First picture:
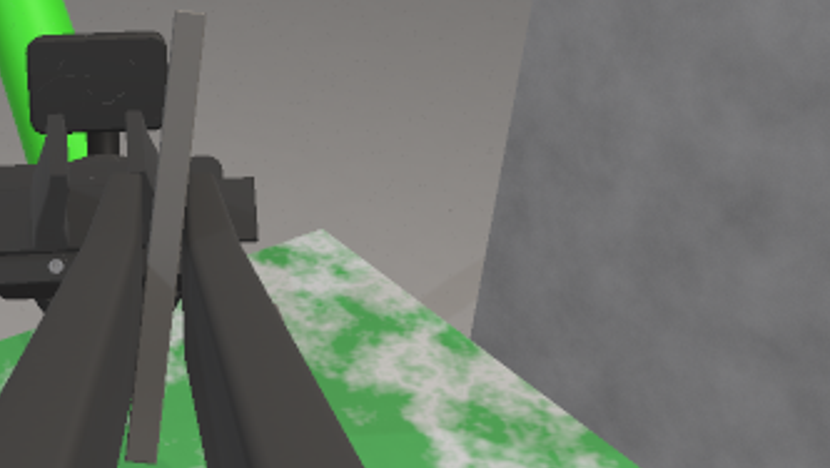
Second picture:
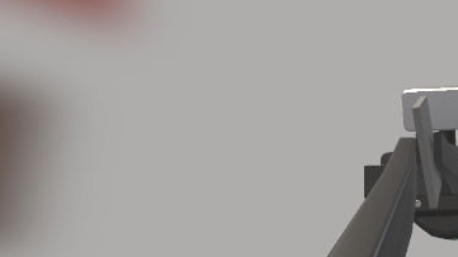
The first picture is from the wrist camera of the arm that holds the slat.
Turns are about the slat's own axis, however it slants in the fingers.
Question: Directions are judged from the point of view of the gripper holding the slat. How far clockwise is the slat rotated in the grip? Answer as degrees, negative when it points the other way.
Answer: 6

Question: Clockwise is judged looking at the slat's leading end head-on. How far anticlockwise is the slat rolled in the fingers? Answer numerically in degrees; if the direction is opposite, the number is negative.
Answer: 6

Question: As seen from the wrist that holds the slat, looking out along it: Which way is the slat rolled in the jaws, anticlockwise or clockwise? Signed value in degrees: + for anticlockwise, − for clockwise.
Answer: -6

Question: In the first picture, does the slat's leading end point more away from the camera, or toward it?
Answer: away
